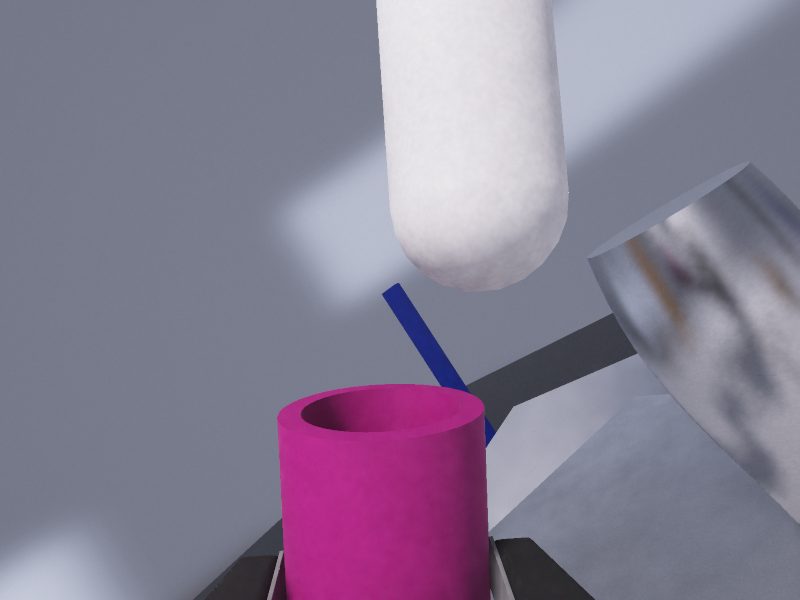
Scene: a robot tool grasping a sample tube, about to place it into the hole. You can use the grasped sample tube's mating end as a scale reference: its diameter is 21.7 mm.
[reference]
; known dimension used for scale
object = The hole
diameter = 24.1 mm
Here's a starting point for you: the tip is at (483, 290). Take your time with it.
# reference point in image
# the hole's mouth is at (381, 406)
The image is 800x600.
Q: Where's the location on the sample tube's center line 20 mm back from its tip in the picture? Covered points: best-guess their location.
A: (471, 132)
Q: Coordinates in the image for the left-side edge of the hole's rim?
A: (303, 408)
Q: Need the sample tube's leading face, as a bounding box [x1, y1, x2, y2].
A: [465, 288, 500, 291]
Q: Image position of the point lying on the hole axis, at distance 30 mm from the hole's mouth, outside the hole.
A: (373, 207)
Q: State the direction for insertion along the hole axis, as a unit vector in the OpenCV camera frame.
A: [0.04, 1.00, 0.04]
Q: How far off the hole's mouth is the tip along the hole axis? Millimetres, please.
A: 17 mm
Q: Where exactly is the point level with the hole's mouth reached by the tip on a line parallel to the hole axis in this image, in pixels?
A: (488, 429)
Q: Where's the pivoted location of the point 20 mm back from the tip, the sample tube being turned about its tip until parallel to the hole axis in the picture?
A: (477, 126)
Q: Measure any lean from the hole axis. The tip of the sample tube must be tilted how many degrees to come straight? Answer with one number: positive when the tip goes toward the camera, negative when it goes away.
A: -5°
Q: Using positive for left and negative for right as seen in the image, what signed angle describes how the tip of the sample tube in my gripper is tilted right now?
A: -2°
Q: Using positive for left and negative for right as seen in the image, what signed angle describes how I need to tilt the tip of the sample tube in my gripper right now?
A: 2°
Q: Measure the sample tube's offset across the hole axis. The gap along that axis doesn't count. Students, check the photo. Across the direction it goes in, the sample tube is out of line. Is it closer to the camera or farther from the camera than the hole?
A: Closer
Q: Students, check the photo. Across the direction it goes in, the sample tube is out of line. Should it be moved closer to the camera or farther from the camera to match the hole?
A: Farther
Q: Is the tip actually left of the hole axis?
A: no
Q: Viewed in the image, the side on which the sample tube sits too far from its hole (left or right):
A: Right
